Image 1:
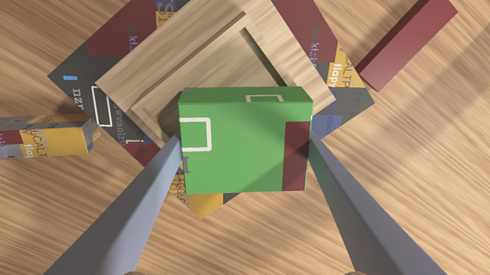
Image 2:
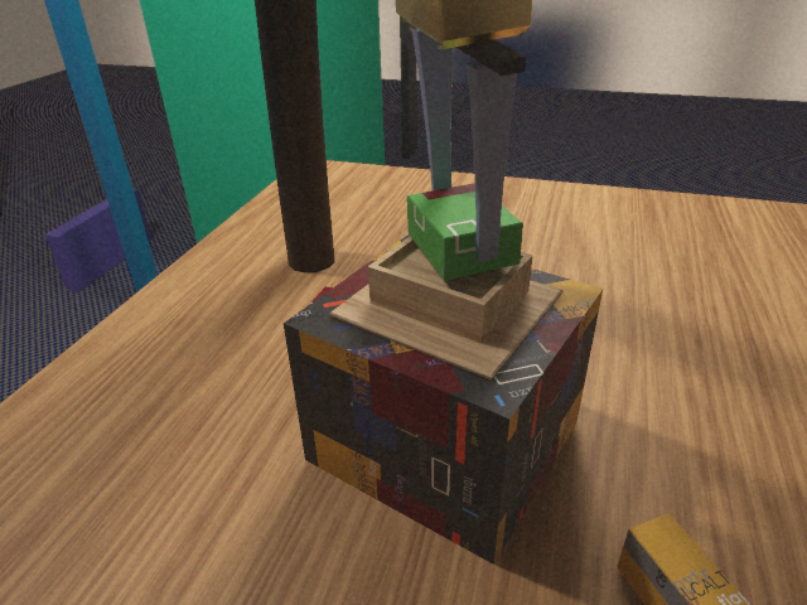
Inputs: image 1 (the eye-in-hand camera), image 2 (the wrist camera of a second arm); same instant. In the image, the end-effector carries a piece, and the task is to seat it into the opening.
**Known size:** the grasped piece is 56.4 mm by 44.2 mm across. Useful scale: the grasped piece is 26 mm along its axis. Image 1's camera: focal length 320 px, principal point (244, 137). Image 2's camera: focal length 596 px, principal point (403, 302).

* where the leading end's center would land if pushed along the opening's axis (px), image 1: (243, 128)
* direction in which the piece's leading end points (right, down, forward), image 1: [-0.05, -0.40, 0.91]
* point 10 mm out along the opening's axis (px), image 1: (225, 117)
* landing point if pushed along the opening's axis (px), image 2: (461, 250)
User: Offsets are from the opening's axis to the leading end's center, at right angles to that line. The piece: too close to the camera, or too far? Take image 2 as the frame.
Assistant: Too far
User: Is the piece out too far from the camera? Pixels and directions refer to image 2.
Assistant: Yes
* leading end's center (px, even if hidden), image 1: (243, 128)
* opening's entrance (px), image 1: (225, 110)
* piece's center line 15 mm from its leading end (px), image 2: (461, 225)
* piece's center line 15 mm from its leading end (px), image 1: (244, 140)
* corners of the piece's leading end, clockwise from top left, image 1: (185, 88), (299, 87), (293, 164), (191, 166)
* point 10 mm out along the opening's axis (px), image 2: (451, 244)
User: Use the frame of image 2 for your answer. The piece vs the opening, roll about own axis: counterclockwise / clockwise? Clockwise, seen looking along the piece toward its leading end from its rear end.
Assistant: clockwise
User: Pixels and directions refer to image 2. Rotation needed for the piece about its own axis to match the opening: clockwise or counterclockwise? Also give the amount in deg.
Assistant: 37° counterclockwise
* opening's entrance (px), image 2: (451, 260)
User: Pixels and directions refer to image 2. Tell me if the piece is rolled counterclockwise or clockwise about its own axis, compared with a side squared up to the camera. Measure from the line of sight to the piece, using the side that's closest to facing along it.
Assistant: counterclockwise
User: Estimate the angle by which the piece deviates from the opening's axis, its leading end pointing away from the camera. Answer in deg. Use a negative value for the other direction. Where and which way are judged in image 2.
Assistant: 1
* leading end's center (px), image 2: (461, 248)
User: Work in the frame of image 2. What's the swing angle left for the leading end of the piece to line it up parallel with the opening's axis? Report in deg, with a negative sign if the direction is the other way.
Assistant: 1
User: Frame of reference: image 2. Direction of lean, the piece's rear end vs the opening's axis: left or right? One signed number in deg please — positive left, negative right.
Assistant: 1
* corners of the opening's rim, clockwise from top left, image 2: (377, 265), (426, 229), (523, 256), (480, 299)
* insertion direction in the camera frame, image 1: [-0.07, -0.42, 0.90]
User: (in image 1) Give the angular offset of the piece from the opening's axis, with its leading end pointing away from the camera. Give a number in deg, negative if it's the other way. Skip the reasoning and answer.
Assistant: 1
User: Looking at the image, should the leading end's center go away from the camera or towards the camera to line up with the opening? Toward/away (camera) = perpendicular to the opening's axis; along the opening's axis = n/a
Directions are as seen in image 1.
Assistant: towards
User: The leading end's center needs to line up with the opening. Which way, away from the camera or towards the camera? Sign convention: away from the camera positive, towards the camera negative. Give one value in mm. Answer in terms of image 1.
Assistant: -10.6
